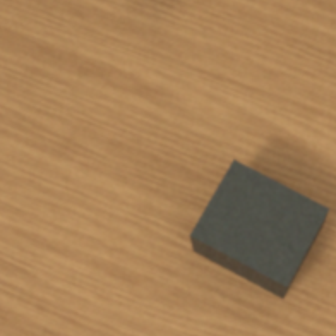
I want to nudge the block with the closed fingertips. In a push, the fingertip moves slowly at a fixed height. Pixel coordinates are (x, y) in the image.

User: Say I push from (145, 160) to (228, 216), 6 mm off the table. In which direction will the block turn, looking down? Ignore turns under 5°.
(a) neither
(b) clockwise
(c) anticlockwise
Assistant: a
